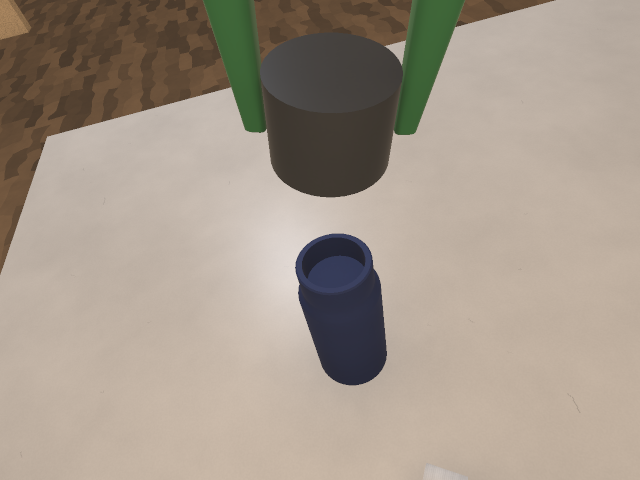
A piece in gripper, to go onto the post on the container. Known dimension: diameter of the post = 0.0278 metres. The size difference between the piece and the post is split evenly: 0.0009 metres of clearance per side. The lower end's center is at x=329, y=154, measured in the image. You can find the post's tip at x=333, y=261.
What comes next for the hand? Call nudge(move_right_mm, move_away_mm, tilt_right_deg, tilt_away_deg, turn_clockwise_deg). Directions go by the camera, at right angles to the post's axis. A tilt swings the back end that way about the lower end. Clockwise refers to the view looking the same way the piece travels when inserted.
nudge(-5.2, -2.2, -8, 5, 0)
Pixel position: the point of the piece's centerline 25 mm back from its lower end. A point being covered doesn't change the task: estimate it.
x=331, y=74
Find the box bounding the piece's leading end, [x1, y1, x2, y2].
[270, 117, 388, 198]
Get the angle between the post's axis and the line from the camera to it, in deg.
39 deg
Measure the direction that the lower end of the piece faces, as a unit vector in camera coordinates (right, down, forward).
[0.00, 0.60, 0.80]
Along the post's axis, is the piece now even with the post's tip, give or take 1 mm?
no
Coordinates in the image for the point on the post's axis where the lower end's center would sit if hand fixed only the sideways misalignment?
x=312, y=162
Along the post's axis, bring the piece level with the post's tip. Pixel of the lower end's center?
x=346, y=254
